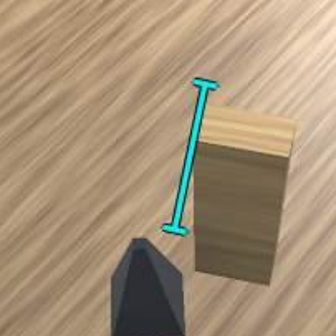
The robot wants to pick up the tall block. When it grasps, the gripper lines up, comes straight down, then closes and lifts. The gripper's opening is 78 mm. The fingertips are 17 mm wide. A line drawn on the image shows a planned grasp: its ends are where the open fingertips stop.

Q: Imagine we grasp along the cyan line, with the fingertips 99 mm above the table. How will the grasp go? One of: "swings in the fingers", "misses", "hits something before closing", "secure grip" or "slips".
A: secure grip
